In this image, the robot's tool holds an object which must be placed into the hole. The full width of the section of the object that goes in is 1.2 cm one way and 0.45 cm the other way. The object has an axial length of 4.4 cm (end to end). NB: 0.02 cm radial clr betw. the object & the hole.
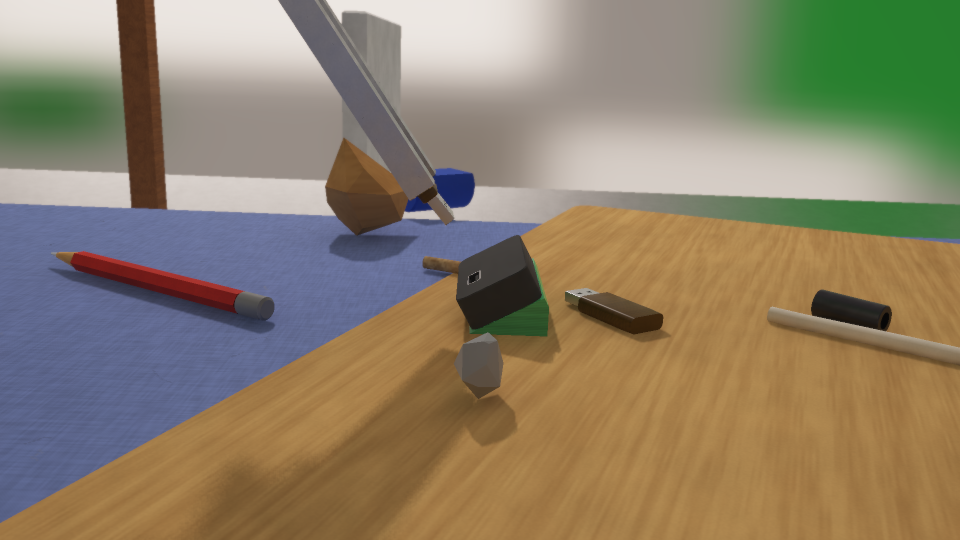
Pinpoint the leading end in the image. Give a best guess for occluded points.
[449, 218]

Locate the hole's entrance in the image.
[474, 277]

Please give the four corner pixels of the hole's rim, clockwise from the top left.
[468, 276], [479, 271], [479, 279], [468, 284]

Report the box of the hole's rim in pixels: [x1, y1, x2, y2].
[468, 271, 479, 284]

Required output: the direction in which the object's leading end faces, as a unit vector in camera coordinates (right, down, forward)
[0.60, 0.75, 0.29]

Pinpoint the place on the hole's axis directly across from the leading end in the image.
[444, 220]

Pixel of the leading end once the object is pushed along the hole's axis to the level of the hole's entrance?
[478, 275]

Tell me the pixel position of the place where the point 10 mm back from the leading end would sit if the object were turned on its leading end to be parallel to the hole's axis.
[437, 196]

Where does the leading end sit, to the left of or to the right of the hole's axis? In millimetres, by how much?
2.1 mm right

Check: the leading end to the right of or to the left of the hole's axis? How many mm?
2.1 mm right

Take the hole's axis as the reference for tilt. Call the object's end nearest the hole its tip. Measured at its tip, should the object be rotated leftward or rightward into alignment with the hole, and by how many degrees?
Leftward, 11°

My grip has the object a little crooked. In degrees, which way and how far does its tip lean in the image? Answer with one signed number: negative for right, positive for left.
-11°
